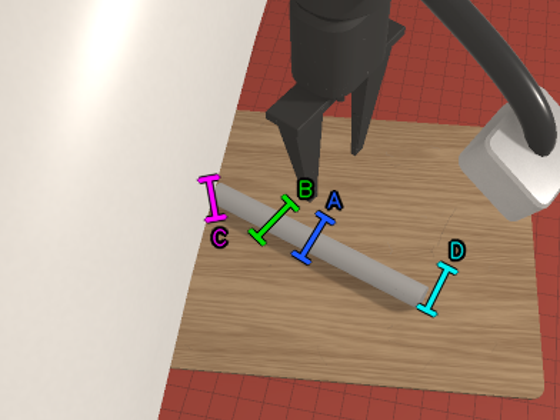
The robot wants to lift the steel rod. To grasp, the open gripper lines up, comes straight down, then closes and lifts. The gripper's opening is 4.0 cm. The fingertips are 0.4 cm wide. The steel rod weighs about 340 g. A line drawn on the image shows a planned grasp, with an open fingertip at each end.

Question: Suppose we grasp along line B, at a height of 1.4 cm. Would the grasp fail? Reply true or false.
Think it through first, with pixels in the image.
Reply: Open fingertips: [257, 237] and [290, 203]
Way in: clear.
The fingers overlap it by 0.3 cm from their tips.
They meet a corner or a slope.
That's too steep for friction to hold.
Answer: true
